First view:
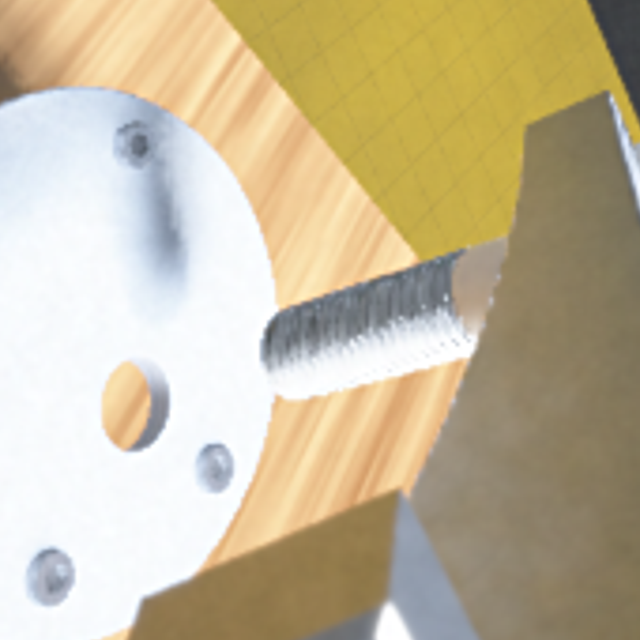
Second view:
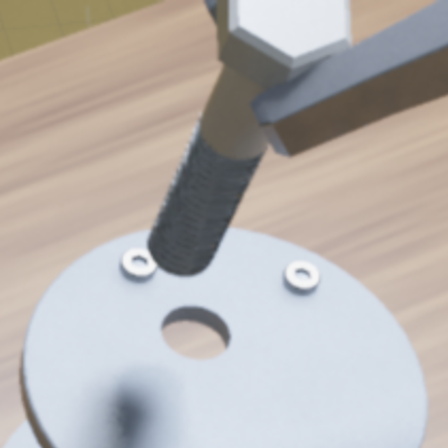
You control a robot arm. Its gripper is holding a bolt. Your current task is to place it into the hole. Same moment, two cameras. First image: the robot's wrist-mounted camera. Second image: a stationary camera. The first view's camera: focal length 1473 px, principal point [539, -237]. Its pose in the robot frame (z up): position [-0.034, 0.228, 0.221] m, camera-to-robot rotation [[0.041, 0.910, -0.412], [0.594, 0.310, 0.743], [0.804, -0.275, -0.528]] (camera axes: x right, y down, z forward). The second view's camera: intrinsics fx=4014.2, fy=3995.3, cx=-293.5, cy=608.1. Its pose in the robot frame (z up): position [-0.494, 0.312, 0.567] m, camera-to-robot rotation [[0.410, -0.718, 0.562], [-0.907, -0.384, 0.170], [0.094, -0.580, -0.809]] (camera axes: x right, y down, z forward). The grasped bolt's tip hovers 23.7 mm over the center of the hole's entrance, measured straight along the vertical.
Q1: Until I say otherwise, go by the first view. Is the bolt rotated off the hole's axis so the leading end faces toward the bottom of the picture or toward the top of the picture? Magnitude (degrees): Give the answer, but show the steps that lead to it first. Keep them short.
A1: Leading end at [292, 353]
30 mm back along its center line: [450, 306]
If it were straight, that would be at [469, 337]
The difference has a component of 32.1 px toward the top of the picture
At about 8.81 px/mm, that's 32.1 / 8.81 = 3.6 mm
Its tail end leans asin(3.6 / 30) = 7° that way, so its leading end points toward the bottom of the picture
Answer: down, 7°
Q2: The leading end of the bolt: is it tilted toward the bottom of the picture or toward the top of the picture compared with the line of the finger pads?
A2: down
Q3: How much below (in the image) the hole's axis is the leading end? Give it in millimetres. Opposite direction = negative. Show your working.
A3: Leading end at [292, 353], hole at [136, 404]
Gap along the axis ≈ 23.7 mm
Pushed straight in, it lands at [172, 363]
Its miss has a component of 37.3 px toward the top of the picture
Scale that way ≈ 7.82 px/mm
Offset = 37.3 / 7.82 = 4.8 mm
Answer: -4.8
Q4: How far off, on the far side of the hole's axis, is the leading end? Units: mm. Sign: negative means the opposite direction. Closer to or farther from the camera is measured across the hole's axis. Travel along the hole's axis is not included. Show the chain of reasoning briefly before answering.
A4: The first view: leading end at [292, 353], hole at [136, 404]
The second view: leading end at [179, 249], hole at [195, 332]
Let g be the gap along the axis, d the offset away from the first view's camera, and s the offset downward in the first view
s ≈ -4.8 mm
In the first view it looks 19.8 mm out along the axis: 0.64 g + 0.77 d + 0.01 s = 19.8
In the second view it looks -6.5 mm across the axis (right is positive): -1.0 d + 0.07 s = -6.5
Solving: g = 23.6 mm, d = 6.2 mm
Answer: +6.2
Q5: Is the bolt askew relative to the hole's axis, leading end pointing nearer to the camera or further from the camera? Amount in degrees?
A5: further, 6°
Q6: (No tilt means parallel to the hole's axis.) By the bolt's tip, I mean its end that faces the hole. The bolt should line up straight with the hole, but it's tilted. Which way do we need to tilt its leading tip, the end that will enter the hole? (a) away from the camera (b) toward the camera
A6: b
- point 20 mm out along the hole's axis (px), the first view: [238, 397]
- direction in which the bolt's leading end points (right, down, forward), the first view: [-0.73, 0.41, 0.55]
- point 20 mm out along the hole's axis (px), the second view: [218, 256]
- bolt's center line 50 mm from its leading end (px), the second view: [258, 79]
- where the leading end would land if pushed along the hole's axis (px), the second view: [153, 339]
